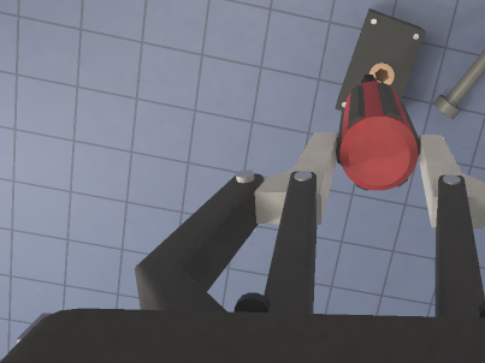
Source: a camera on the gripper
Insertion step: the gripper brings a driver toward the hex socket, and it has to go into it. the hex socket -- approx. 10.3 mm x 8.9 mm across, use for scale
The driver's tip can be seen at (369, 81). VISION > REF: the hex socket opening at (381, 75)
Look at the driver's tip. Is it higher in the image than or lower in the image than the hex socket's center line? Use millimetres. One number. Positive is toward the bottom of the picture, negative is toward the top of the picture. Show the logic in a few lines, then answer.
Tip at (369, 81), hex socket at (381, 75)
Gap along the axis ≈ 33.4 mm
Pushed straight in, it lands at (369, 71)
Its miss has a component of 4.4 px toward the top of the picture
Scale that way ≈ 1.4 px/mm
Offset = 4.4 / 1.4 = 3.1 mm
=> -3.1

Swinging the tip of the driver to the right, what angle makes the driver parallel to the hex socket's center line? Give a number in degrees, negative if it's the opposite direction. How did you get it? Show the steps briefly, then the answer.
Tip at (369, 81)
50 mm back along its center line: (371, 98)
If it were straight, that would be at (368, 102)
The difference has a component of 2.7 px to the right
At about 1.94 px/mm, that's 2.7 / 1.94 = 1.4 mm
Its back end leans asin(1.4 / 50) = 2° that way, so its tip points to the left
=> 2

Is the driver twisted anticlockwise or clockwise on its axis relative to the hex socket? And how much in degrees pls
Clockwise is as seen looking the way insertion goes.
anticlockwise, 18°

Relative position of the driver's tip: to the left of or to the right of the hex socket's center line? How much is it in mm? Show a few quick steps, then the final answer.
Tip at (369, 81), hex socket at (381, 75)
Gap along the axis ≈ 33.4 mm
Pushed straight in, it lands at (369, 71)
Its miss has a component of 12.6 px to the left
Scale that way ≈ 1.43 px/mm
Offset = 12.6 / 1.43 = 8.8 mm
=> left, 8.8 mm

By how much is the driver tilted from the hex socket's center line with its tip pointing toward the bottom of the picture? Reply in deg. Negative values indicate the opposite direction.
2

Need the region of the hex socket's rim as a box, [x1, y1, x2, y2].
[375, 68, 388, 82]
